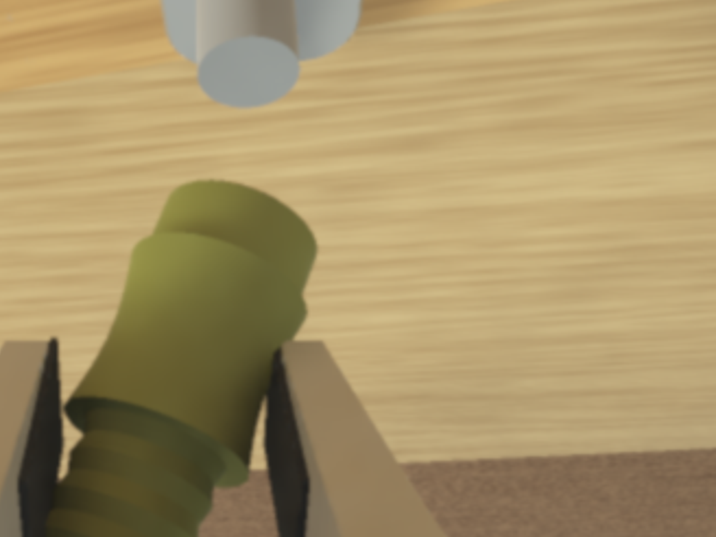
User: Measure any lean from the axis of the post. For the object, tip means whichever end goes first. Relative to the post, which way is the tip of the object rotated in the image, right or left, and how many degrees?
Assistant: Right, 21 degrees
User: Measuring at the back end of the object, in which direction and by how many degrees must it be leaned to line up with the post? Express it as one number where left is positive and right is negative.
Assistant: -21°
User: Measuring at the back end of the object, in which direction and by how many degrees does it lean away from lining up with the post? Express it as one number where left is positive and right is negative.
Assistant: +21°
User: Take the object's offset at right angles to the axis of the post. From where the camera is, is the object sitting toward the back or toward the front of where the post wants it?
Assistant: back
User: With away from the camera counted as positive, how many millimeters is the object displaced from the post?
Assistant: 4.3 mm
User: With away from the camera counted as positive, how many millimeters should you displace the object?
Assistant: -4.3 mm
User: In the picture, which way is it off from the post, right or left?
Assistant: left
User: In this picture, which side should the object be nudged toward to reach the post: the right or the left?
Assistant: It should be nudged toward the right.
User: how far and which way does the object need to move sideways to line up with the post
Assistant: 1.5 mm right
